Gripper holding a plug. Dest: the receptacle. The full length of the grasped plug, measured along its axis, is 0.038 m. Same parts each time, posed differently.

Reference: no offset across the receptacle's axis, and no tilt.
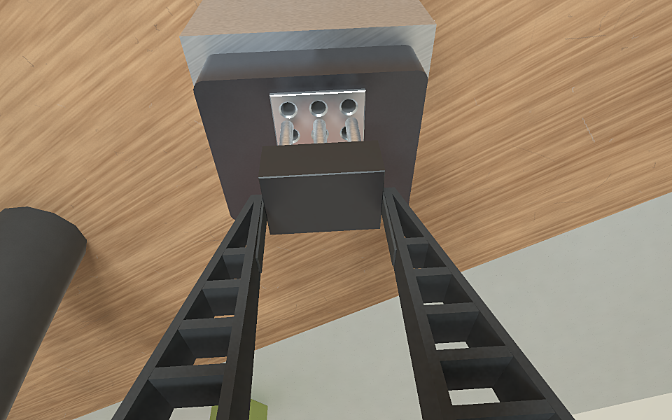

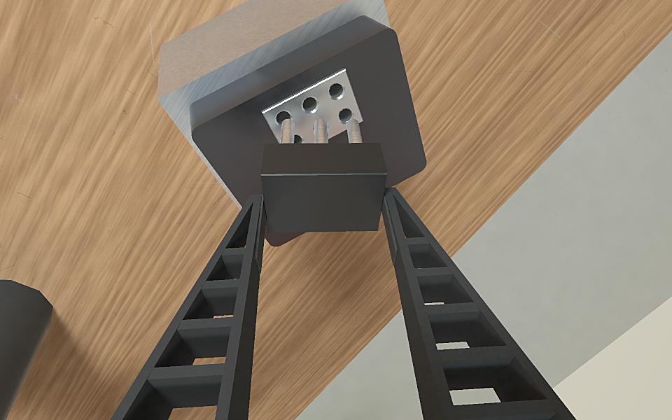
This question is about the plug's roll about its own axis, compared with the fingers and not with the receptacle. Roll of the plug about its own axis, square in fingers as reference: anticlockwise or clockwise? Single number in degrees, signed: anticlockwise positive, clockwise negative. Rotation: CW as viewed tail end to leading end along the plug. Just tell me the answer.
-3.2
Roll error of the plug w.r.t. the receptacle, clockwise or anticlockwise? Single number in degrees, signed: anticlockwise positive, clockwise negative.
-21.5
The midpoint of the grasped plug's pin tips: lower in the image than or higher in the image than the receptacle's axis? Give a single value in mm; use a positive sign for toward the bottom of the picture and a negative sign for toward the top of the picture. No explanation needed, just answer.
+2
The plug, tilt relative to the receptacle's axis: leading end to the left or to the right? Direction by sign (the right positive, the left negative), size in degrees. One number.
+15.7
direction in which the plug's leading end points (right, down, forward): [-0.05, -0.69, 0.72]
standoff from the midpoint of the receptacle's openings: 15 mm

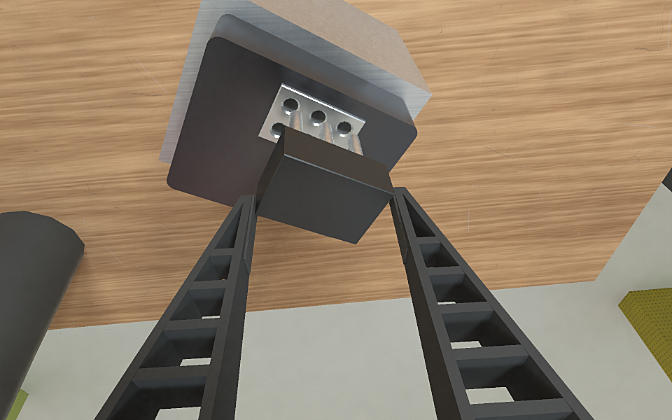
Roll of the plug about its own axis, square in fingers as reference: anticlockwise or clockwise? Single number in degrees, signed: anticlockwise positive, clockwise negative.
-28.4
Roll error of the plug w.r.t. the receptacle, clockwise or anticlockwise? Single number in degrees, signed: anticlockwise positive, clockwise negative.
+0.7
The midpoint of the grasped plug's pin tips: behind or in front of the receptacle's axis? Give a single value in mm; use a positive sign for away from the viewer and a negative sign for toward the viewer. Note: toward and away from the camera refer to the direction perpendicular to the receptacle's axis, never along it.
-2
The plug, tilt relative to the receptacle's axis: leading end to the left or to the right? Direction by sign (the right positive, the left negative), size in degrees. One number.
-0.8
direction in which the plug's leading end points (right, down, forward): [-0.07, -0.66, 0.75]
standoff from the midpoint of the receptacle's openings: 11 mm

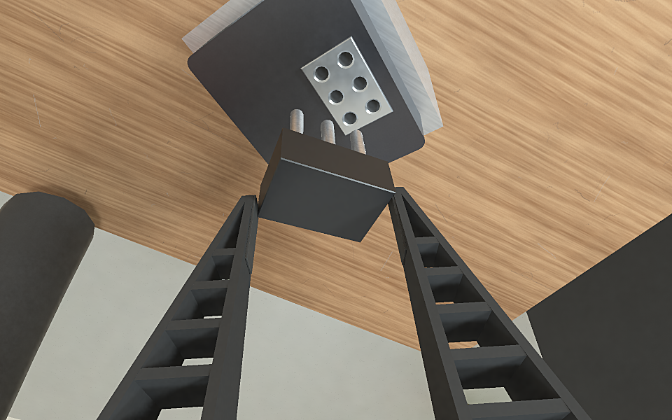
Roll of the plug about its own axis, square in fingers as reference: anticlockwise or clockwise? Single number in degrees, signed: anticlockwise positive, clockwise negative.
-24.6
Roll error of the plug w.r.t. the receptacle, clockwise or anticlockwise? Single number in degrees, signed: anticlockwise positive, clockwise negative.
+34.4
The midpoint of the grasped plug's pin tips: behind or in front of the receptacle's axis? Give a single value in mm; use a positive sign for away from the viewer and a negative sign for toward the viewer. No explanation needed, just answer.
+7
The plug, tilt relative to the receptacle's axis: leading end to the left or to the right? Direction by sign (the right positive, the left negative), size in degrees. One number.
-9.5
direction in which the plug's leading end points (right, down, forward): [-0.05, -0.69, 0.72]
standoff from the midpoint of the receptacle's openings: 32 mm

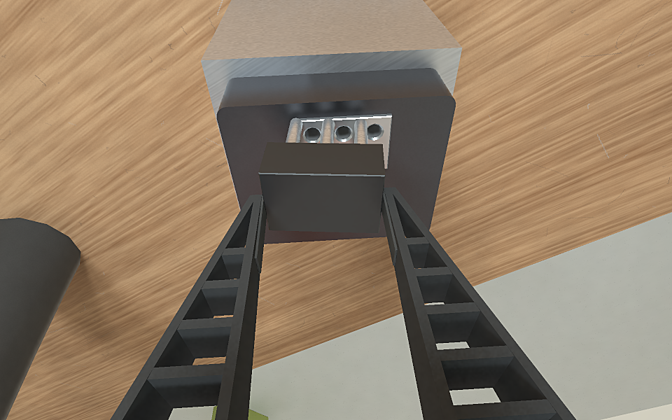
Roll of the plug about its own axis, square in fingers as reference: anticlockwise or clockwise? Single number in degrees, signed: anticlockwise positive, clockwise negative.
-0.8
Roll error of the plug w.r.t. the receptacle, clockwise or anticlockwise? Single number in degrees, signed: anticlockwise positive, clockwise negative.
-0.9
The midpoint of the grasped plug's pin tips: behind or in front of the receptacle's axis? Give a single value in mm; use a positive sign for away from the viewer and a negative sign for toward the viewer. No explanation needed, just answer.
-6
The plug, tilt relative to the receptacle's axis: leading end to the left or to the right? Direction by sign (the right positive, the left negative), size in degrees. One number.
+5.9
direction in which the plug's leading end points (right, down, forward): [0.05, -0.69, 0.72]
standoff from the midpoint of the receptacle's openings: 2 mm
